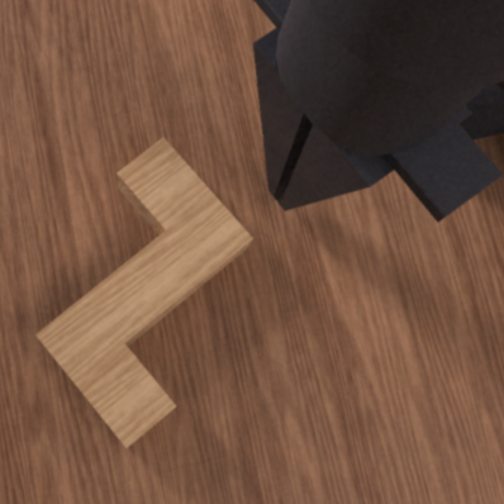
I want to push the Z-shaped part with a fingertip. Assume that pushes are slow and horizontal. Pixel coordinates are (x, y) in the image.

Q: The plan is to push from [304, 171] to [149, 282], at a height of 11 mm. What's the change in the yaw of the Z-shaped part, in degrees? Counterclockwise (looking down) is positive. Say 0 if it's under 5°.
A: 0
